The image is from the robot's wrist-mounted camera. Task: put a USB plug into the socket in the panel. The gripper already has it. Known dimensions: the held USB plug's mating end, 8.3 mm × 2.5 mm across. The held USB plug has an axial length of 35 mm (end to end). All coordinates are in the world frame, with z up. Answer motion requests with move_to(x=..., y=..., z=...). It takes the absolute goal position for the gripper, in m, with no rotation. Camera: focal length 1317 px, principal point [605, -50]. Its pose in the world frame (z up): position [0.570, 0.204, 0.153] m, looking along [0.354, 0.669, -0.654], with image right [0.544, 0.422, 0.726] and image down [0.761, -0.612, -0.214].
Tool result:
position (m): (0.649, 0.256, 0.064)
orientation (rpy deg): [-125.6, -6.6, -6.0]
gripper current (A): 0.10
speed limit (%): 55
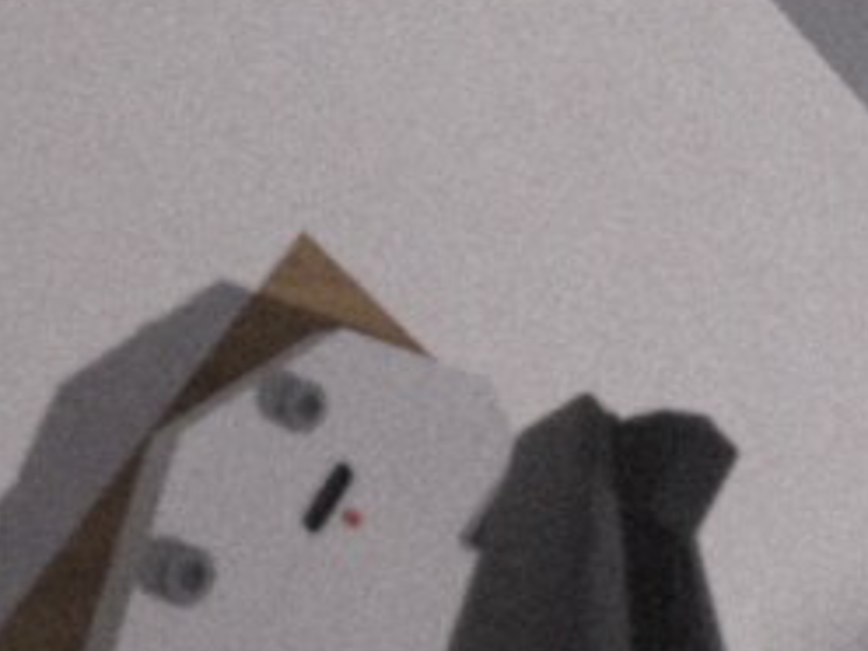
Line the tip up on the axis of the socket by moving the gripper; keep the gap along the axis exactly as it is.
move_to(x=0.650, y=0.259, z=0.064)
